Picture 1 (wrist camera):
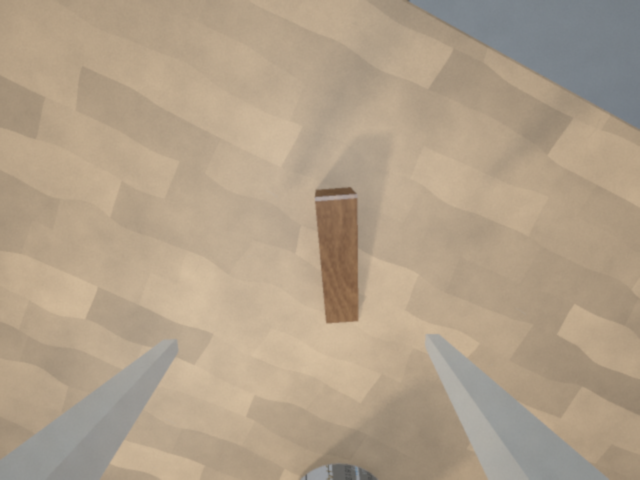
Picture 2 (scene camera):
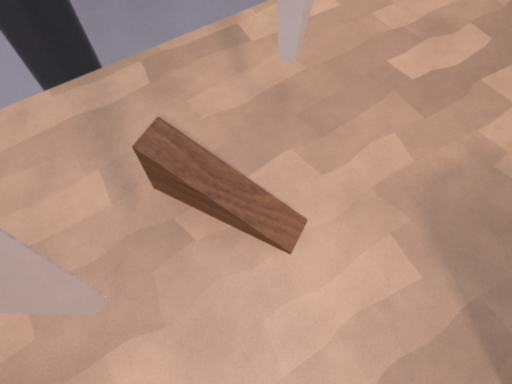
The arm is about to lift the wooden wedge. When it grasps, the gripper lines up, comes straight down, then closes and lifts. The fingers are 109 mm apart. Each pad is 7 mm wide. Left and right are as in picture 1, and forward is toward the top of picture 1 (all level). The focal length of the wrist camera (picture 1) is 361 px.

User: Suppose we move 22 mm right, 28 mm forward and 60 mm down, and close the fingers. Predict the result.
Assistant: It's held firmly, and lifts cleanly.

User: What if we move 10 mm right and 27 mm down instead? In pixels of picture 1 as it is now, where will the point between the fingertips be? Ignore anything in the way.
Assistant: (323, 315)

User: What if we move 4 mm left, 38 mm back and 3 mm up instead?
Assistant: (292, 422)

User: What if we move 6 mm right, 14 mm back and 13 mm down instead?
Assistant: (316, 354)

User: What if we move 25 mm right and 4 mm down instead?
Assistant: (357, 338)

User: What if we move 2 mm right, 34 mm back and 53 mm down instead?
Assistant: (310, 348)

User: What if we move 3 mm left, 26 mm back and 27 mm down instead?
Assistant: (297, 361)

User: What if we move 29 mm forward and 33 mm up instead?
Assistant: (295, 313)

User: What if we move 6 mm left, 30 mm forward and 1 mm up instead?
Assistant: (286, 278)
